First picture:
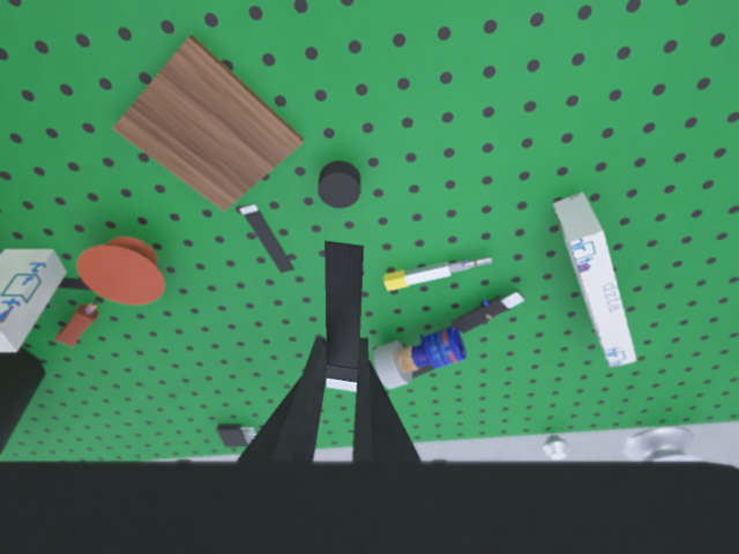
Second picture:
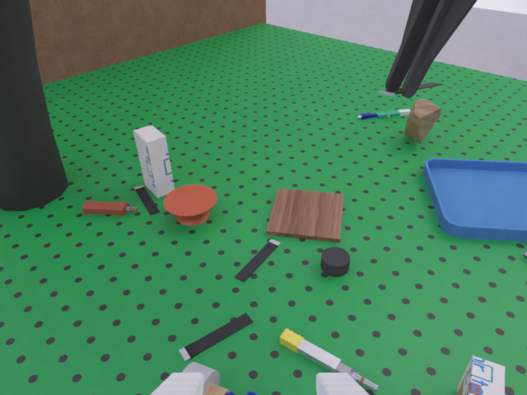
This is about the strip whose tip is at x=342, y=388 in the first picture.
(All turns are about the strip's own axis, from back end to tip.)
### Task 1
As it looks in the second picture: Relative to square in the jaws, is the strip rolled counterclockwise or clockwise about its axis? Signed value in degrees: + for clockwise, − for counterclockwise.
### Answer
-9
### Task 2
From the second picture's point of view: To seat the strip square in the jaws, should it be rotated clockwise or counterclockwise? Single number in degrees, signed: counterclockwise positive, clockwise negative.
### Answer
-9
